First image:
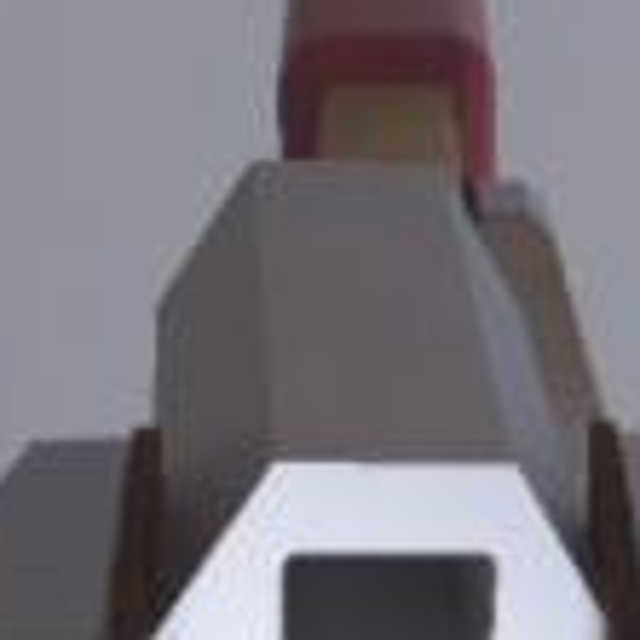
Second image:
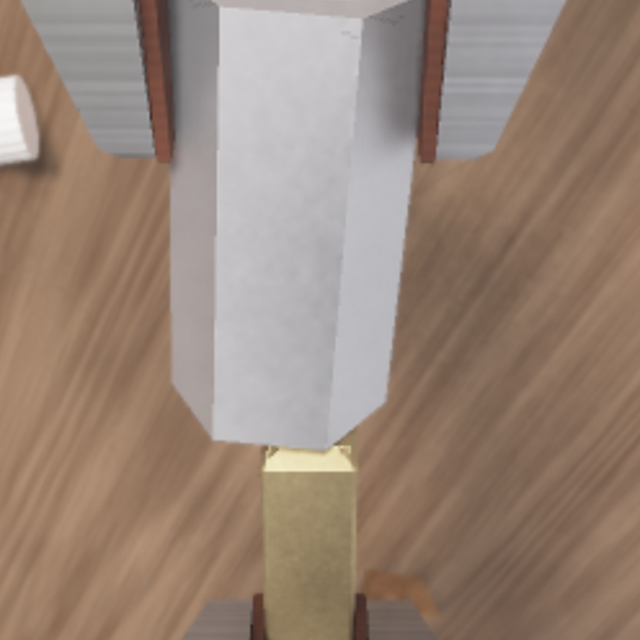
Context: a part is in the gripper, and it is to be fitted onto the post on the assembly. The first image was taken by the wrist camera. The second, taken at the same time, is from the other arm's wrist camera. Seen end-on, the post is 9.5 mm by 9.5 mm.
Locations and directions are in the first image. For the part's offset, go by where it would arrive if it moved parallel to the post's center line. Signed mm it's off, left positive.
3.2 mm
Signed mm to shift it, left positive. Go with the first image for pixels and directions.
-3.2 mm
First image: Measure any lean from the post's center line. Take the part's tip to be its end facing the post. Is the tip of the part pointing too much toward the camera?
Yes
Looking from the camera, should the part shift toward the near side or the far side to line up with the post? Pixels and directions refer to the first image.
Far side
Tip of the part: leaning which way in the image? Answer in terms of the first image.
Left
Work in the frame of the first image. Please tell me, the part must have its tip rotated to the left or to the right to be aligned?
To the right.
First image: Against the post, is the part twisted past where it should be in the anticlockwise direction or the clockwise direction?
clockwise
